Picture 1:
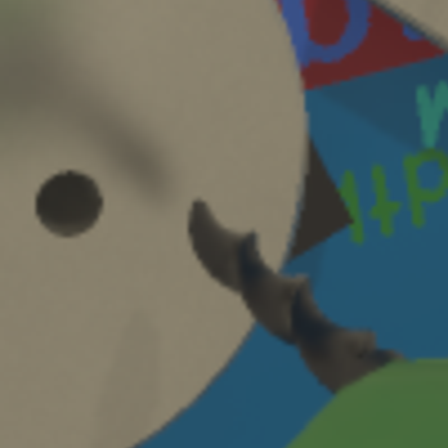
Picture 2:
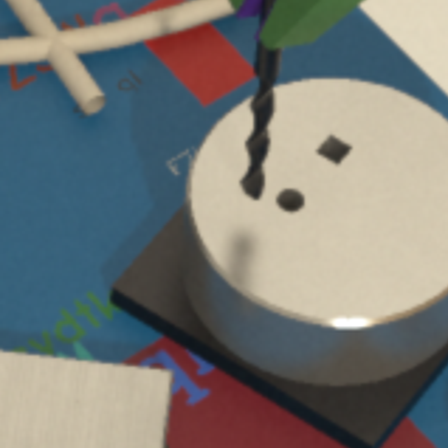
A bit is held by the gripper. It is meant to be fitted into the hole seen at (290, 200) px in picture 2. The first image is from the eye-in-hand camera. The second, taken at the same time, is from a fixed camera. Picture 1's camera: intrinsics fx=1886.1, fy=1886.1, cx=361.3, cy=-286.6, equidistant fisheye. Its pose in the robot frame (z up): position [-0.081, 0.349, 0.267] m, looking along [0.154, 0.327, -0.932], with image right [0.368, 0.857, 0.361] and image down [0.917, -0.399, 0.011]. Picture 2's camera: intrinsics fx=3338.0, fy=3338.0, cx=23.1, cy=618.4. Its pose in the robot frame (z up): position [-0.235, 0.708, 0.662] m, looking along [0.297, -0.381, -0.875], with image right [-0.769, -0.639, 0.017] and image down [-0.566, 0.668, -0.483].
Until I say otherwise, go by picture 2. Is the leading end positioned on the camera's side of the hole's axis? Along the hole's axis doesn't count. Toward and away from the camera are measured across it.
Yes
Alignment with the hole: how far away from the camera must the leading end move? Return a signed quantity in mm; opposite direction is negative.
+5.0
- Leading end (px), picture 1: (203, 226)
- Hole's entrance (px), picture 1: (69, 204)
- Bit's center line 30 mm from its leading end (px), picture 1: (331, 343)
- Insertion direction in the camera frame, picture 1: [-0.36, -0.01, 0.93]
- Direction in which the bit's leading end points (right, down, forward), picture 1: [-0.36, -0.01, 0.93]
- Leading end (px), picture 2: (250, 191)
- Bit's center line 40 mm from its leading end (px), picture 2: (267, 65)
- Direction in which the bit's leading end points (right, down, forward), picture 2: [-0.02, 0.48, 0.88]
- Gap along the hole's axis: 7.9 mm
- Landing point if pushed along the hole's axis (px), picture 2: (247, 215)
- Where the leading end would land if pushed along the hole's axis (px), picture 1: (177, 202)
